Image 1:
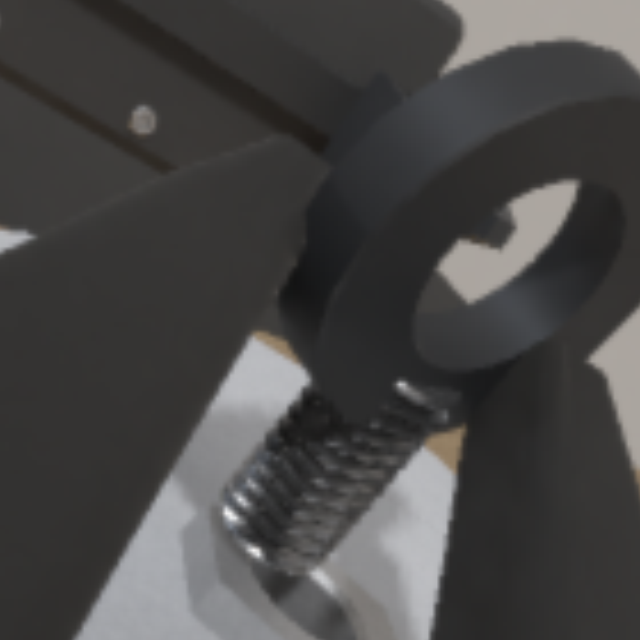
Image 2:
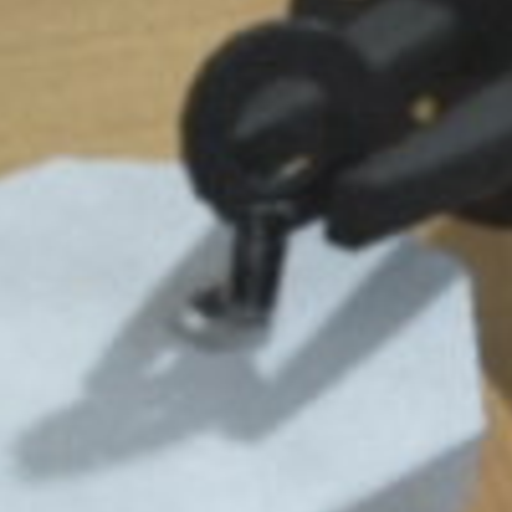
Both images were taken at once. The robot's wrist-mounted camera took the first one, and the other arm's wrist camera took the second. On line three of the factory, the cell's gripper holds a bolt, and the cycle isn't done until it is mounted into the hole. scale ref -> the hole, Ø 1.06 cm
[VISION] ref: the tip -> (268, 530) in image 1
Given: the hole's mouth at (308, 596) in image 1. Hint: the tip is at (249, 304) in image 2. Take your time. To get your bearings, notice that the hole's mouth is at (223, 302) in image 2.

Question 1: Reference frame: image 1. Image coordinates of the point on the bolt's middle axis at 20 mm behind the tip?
(417, 350)
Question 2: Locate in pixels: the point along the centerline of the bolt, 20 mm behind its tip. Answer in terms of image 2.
(269, 191)
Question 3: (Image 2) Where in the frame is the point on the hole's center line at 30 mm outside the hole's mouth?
(228, 138)
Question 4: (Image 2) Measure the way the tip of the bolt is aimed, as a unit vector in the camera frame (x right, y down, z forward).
[-0.12, 0.79, 0.61]
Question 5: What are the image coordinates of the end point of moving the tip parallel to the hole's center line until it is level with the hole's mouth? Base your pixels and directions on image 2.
(248, 314)
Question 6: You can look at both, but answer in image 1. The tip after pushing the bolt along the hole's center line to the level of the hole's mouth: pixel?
(253, 547)
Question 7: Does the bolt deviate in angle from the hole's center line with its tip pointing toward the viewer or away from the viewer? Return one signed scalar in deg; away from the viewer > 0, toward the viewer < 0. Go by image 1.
10
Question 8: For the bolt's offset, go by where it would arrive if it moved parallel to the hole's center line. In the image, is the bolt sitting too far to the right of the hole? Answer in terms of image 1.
No
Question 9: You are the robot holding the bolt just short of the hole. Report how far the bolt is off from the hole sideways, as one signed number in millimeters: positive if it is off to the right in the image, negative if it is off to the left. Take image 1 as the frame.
-5.7 mm
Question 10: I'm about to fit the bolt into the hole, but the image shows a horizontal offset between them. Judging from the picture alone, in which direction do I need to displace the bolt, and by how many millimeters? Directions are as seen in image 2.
Left, 4.5 mm.
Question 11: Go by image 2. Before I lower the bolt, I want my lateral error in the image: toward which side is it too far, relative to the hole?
The right.
